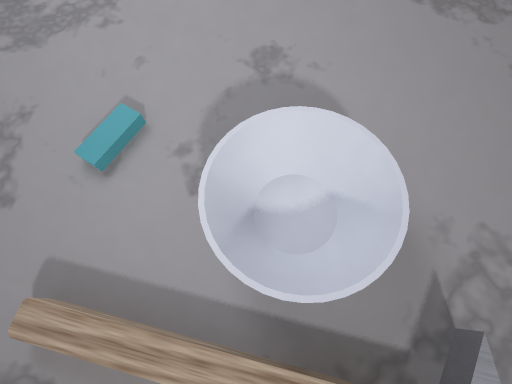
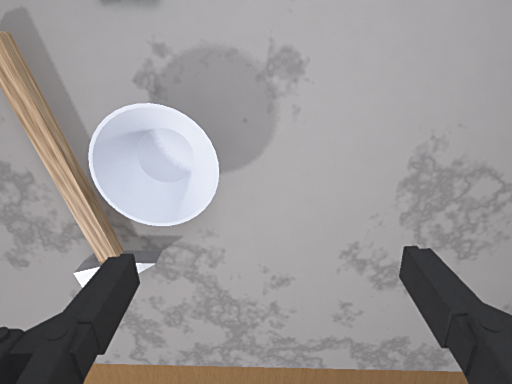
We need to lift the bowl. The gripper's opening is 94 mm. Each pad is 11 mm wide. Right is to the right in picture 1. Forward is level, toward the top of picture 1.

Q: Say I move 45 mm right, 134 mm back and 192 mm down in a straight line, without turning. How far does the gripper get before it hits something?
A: All the way
